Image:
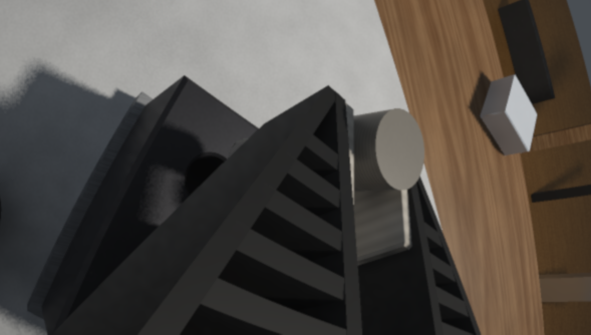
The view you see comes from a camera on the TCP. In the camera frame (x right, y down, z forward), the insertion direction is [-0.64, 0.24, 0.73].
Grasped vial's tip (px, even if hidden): [245, 161]
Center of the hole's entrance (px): [211, 181]
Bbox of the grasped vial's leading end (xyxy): [227, 140, 262, 182]
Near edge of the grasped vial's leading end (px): [228, 165]
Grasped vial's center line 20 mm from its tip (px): [300, 157]
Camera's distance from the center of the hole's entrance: 11.1 cm
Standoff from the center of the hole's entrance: 12.1 mm
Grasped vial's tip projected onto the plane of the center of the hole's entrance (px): [223, 166]

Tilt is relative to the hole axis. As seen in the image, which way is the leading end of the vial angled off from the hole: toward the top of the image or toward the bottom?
top

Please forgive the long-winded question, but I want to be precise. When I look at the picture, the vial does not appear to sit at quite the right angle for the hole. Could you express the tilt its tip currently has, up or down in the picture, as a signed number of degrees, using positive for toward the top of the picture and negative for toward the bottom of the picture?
+5°

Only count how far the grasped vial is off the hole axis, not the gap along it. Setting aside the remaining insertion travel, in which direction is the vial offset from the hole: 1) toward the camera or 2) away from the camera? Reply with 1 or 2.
2

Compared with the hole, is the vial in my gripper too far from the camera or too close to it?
It's too far from the camera.

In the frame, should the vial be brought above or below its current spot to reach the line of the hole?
Below

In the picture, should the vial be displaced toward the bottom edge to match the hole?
Yes

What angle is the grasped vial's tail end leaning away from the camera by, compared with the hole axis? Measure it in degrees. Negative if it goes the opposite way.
3

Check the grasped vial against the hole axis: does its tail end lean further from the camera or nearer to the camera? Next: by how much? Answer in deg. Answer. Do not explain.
3° further
